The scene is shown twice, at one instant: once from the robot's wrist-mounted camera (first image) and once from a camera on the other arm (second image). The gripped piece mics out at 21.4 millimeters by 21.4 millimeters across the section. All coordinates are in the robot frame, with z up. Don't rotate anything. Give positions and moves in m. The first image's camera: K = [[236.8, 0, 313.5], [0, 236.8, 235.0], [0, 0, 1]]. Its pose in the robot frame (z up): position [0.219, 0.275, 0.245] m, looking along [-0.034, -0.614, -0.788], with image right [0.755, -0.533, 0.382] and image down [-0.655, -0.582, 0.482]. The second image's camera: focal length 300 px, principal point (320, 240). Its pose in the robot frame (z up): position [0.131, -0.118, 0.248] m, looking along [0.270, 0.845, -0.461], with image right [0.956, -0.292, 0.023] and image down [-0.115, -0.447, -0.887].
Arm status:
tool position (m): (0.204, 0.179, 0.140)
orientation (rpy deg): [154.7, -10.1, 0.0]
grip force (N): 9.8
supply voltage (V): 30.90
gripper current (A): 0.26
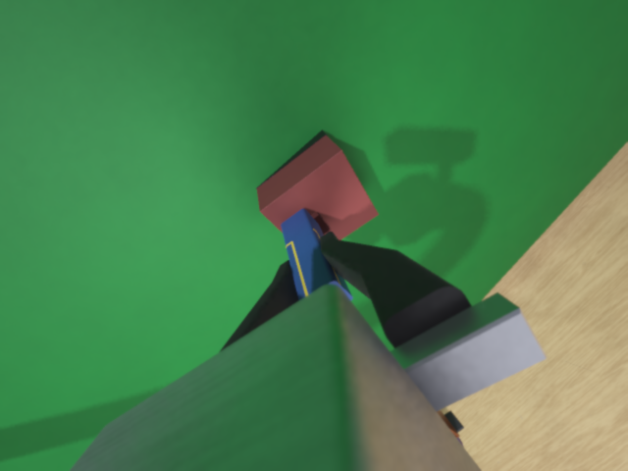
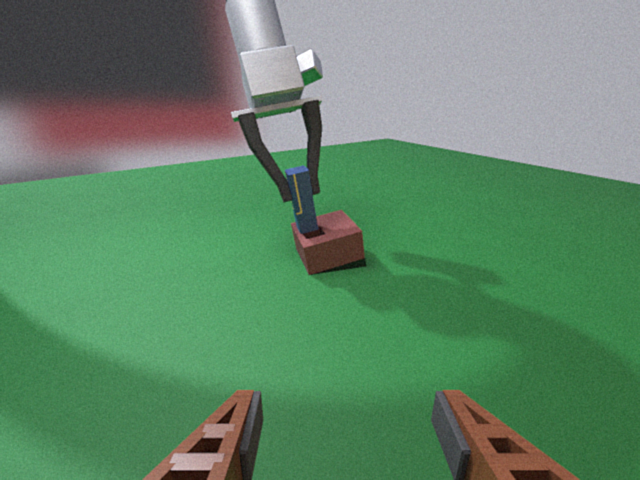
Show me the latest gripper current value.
0.26 A
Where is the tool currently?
(0.204, 0.179, 0.140)
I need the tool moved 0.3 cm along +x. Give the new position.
(0.207, 0.179, 0.140)
